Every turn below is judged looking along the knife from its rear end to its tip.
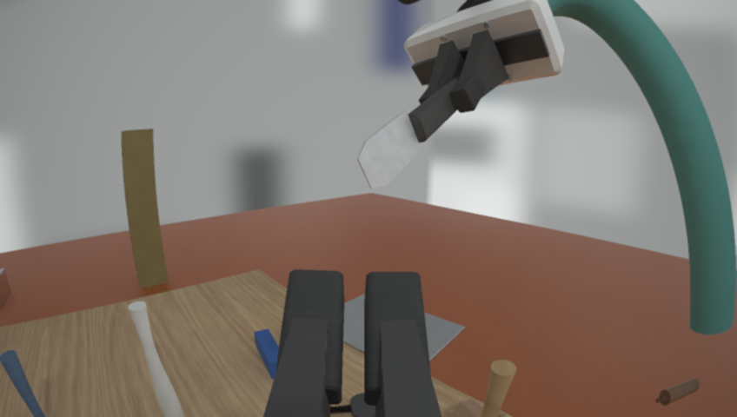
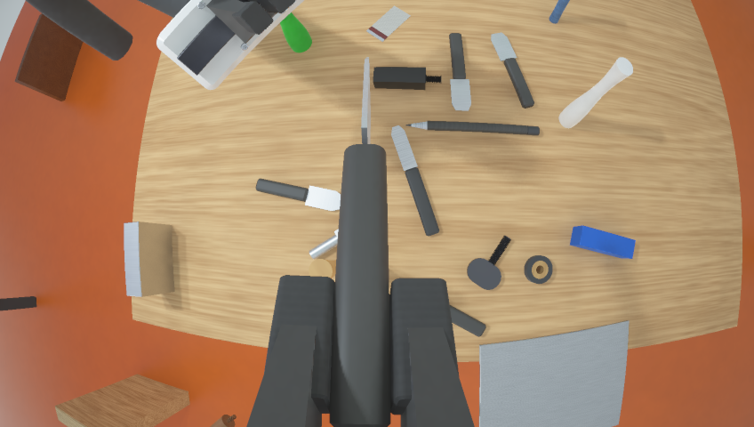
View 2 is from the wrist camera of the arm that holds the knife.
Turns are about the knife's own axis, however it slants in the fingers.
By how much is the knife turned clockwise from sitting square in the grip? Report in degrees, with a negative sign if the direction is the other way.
-3
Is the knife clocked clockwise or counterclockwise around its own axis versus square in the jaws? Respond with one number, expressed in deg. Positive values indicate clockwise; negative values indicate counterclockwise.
-3
